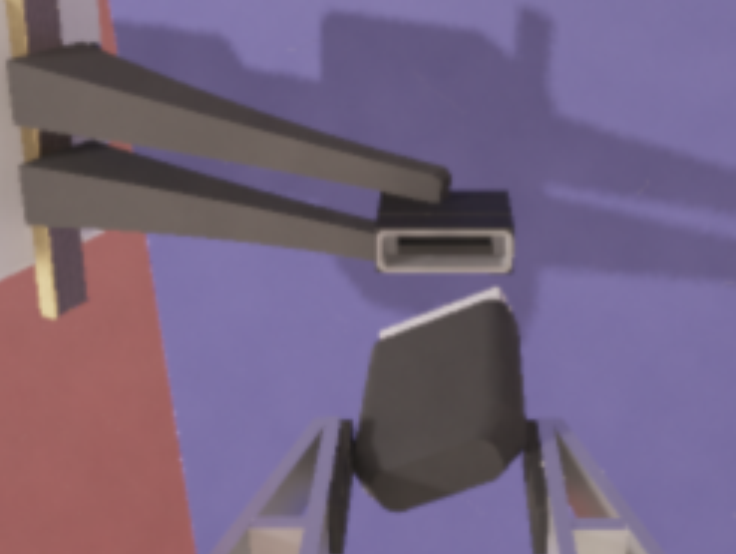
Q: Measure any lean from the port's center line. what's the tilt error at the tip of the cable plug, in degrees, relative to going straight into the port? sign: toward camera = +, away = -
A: +3°

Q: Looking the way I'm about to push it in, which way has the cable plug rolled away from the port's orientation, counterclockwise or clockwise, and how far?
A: Counterclockwise, 24°.

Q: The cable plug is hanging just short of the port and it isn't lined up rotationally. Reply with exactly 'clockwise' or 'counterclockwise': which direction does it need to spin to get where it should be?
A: clockwise

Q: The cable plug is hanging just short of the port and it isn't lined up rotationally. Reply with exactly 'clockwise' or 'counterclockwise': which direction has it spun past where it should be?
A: counterclockwise

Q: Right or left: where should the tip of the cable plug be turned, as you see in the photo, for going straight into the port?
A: left

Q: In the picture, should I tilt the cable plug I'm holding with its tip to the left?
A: Yes

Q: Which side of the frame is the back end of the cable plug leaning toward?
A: Left

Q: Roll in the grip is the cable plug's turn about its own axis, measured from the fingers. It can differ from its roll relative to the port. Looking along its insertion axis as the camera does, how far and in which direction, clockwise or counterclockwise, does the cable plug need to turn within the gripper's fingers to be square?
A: It needs to turn 24° clockwise in the fingers.

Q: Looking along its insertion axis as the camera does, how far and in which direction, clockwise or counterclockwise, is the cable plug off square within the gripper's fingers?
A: It's 24° counterclockwise off square in the fingers.

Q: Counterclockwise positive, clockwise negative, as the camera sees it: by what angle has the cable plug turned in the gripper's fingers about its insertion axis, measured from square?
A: 24°

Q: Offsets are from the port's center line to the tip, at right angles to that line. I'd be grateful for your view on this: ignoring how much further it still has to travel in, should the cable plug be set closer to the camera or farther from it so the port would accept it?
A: closer

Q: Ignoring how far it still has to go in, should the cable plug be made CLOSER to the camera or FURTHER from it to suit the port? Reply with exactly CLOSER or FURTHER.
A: CLOSER

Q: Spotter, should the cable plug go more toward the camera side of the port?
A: Yes
